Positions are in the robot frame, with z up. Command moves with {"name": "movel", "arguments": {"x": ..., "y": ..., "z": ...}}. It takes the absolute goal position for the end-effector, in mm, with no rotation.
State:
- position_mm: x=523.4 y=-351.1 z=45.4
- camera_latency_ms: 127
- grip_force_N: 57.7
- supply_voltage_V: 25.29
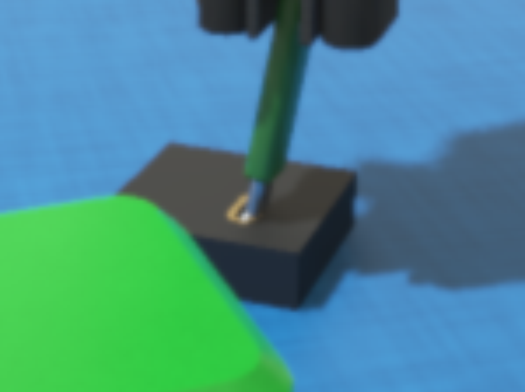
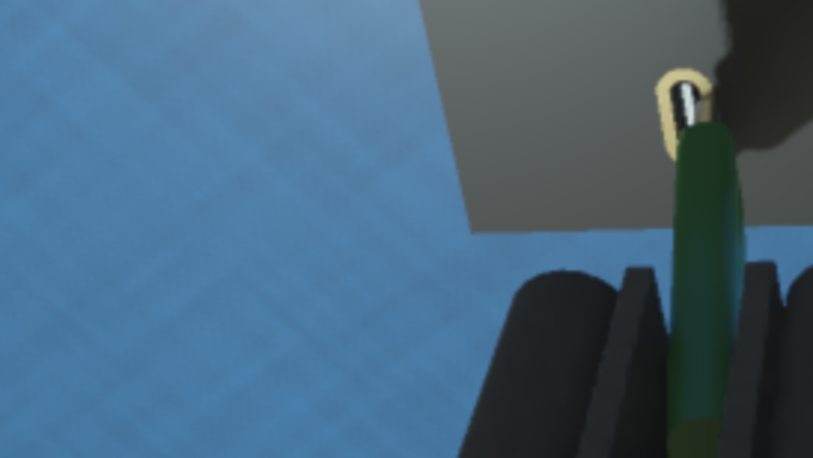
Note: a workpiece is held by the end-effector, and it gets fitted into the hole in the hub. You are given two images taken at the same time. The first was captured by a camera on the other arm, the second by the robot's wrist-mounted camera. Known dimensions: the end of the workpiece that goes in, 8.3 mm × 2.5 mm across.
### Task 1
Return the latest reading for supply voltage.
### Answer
25.29 V
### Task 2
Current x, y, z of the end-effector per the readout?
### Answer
x=523.4 y=-351.1 z=45.4
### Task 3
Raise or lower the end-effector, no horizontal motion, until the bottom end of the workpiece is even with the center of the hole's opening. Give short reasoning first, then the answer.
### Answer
Now at x=523.4 y=-351.1 z=45.4
Move by x=0.0 y=0.0 z=-0.7
x: 523.4 + 0.0 = 523.4
y: -351.1 + 0.0 = -351.1
z: 45.4 - 0.7 = 44.7
Answer: {"name": "movel", "arguments": {"x": 523.4, "y": -351.1, "z": 44.7}}
